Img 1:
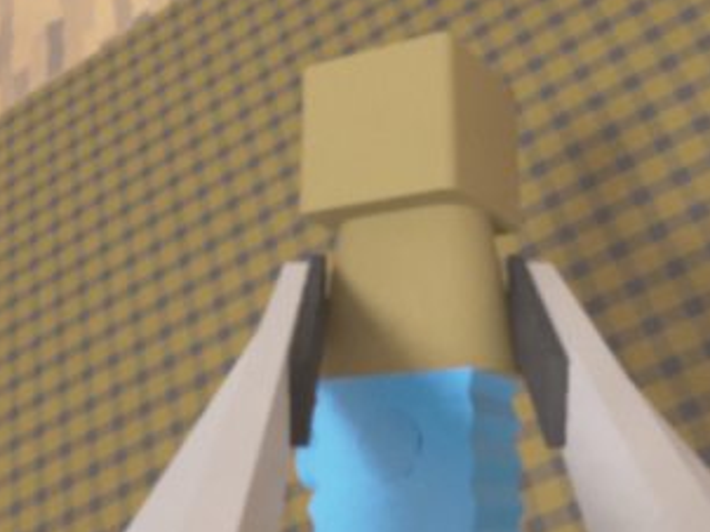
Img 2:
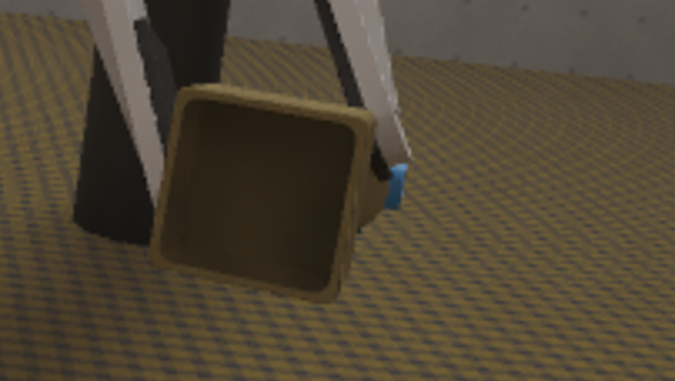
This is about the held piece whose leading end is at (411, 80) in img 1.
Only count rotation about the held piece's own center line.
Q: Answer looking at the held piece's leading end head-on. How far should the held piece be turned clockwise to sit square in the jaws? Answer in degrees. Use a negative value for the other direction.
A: -30
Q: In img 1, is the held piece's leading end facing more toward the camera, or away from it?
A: away
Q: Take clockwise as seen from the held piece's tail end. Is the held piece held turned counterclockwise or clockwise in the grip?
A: counterclockwise
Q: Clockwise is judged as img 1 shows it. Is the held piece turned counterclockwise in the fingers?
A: yes
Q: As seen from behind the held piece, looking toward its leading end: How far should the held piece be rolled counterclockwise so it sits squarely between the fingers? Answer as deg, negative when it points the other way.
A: -30
